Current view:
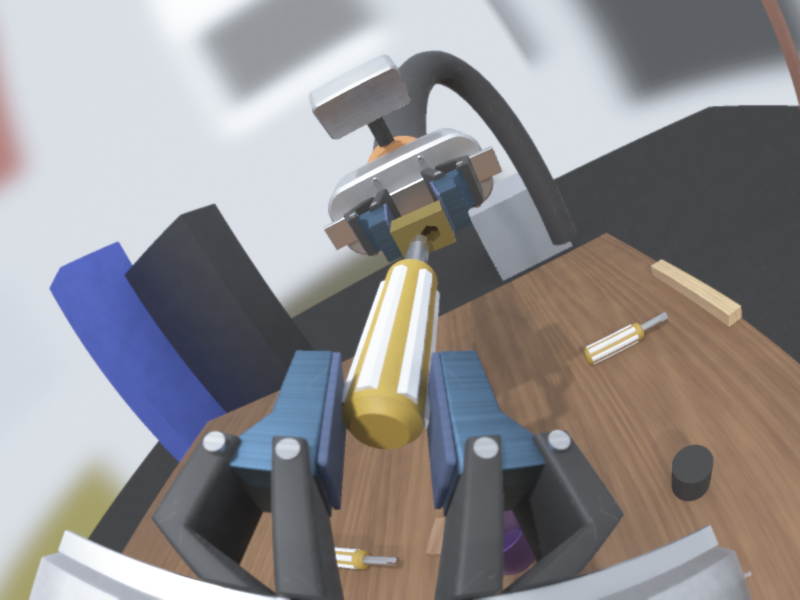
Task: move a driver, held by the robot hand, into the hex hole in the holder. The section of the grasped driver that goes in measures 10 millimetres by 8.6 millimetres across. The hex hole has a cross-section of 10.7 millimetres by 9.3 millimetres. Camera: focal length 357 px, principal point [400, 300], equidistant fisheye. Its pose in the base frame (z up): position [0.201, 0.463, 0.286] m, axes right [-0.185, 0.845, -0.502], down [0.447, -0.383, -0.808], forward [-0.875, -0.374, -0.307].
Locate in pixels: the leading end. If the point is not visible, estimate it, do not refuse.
[419, 242]
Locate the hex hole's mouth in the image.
[430, 234]
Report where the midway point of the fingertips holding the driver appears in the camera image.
[386, 384]
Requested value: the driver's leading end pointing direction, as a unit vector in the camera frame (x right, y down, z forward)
[0.13, -0.53, 0.84]
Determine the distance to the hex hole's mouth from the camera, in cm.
18.6 cm
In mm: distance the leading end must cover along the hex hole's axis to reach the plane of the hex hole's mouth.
8.4 mm
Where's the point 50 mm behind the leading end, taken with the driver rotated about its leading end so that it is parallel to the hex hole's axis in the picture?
[423, 298]
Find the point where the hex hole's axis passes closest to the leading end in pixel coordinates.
[431, 240]
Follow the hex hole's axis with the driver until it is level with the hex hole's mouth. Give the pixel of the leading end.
[419, 235]
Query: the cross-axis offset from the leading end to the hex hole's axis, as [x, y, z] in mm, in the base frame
[-0.8, 5.4, -2.1]
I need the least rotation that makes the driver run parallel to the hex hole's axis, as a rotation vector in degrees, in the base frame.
[0, 5, 4]
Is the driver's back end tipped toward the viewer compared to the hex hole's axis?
yes
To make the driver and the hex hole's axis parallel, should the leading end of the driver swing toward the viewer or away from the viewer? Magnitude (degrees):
toward, 2.3°
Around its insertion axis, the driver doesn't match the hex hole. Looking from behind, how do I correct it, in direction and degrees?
Counter-clockwise by 11.2°
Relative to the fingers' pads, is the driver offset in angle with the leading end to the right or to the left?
right
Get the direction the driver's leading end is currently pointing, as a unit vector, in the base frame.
[-0.99, 0.00, 0.11]
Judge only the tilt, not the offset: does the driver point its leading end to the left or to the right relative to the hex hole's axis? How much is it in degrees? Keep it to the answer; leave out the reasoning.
right, 5.9°
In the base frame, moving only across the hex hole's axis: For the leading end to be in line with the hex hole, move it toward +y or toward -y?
+y
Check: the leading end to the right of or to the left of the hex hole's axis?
left
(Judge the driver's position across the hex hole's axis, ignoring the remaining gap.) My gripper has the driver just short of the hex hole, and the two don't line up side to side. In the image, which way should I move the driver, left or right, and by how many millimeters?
Right, 5.8 mm
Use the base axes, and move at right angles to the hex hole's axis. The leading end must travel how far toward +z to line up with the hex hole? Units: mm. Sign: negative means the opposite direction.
-2.1
